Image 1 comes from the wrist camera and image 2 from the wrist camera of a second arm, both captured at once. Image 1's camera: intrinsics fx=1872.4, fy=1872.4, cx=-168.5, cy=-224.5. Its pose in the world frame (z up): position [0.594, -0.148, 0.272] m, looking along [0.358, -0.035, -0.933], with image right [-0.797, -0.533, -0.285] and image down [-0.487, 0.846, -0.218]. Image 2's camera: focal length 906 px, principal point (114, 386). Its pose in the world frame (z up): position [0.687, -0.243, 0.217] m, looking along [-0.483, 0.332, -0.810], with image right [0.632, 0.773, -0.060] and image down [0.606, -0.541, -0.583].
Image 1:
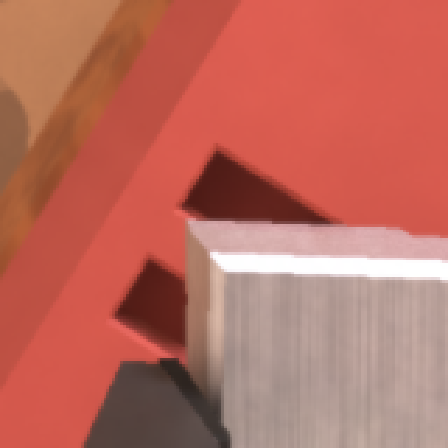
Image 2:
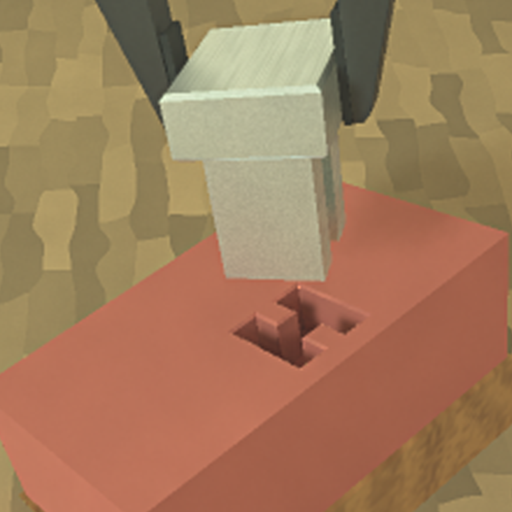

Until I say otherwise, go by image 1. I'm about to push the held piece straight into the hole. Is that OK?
Not yet. Roll the held piece 31° clockwise, as seen from its tail end. Then push it straight in.
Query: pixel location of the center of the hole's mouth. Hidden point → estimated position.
(249, 288)
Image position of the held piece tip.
(290, 331)
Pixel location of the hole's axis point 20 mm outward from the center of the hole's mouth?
(289, 331)
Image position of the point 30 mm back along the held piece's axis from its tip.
(361, 411)
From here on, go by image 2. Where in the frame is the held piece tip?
(286, 250)
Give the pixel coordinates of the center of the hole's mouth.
(298, 323)
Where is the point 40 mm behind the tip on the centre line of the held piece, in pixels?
(261, 75)
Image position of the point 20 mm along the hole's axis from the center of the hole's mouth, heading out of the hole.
(286, 251)
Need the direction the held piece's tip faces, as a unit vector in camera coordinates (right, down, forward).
[0.24, 0.73, 0.64]
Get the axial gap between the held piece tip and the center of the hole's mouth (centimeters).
2.03 cm
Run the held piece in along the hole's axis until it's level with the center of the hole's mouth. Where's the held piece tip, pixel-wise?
(298, 323)
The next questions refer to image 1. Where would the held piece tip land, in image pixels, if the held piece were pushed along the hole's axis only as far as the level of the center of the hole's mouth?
(250, 287)
